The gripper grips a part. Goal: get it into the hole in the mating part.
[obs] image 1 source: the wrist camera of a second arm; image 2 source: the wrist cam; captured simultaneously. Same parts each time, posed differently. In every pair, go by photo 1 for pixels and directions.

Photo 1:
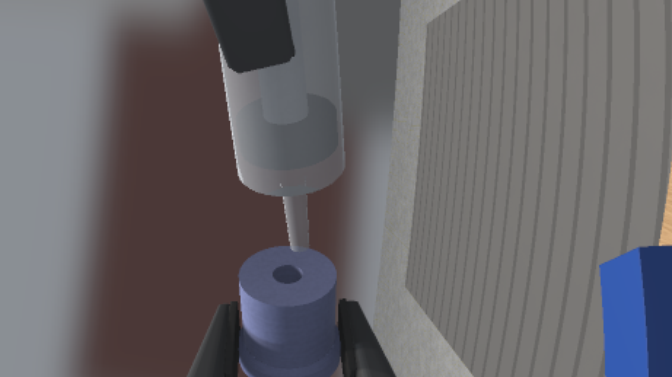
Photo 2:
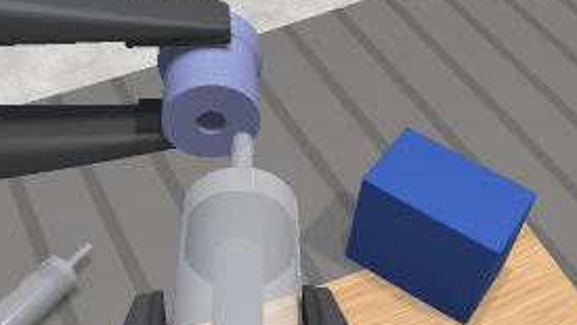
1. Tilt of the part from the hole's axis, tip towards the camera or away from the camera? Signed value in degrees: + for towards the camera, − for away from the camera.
-3.2
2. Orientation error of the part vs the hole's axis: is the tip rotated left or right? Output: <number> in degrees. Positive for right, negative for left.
4.2
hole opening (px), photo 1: (287, 274)

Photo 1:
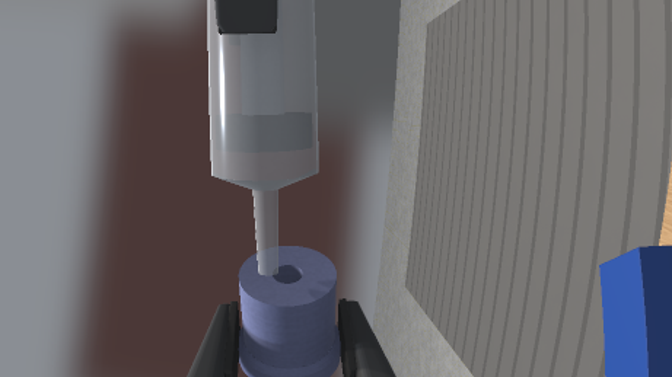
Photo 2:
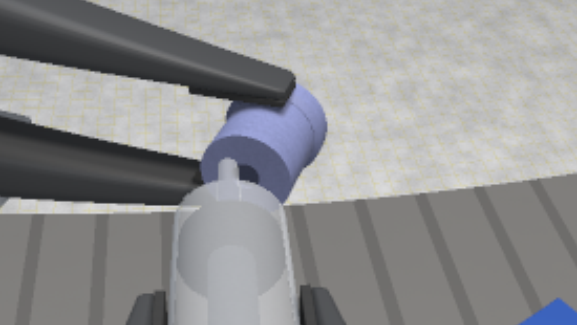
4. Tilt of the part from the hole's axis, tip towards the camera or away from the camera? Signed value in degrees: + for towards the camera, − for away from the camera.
21.1
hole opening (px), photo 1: (287, 274)

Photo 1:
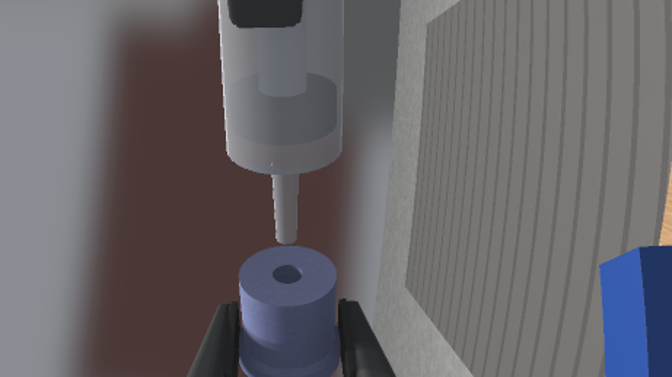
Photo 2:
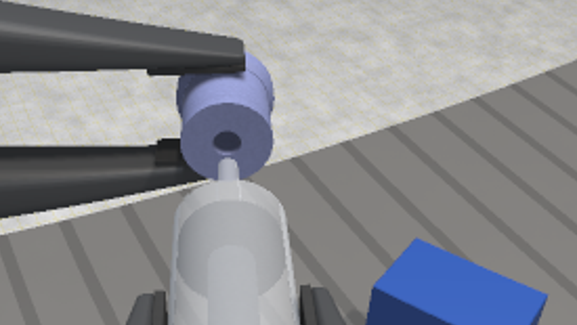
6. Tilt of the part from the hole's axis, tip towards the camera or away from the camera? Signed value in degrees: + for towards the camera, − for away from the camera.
0.0
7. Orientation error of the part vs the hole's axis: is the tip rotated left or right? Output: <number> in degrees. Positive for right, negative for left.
0.0
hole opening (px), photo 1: (287, 274)

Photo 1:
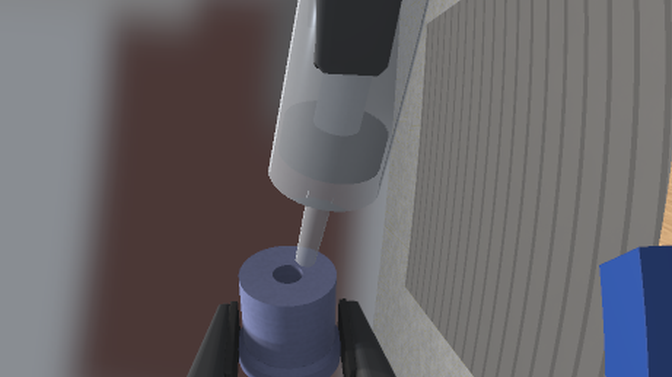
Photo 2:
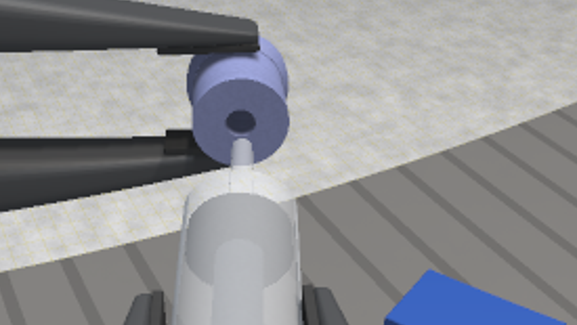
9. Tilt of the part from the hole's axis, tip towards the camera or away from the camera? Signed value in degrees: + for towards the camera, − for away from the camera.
-3.0
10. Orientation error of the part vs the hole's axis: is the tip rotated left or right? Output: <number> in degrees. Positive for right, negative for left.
-10.3
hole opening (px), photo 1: (287, 274)

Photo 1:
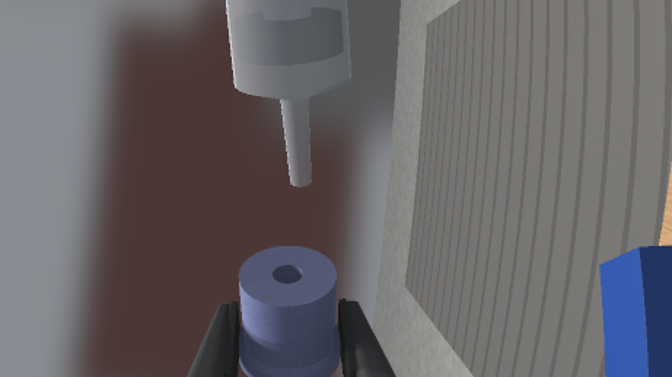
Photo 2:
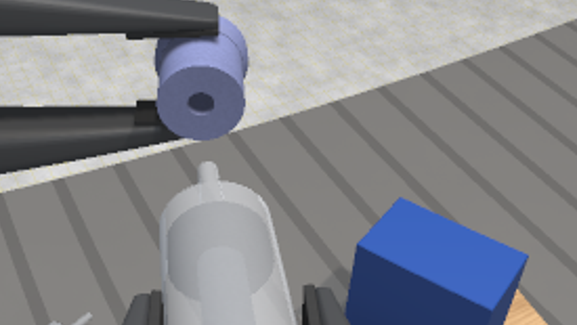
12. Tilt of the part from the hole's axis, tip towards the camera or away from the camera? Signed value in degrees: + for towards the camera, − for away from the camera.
4.2
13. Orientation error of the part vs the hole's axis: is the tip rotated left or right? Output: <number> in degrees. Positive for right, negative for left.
3.5
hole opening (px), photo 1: (287, 274)
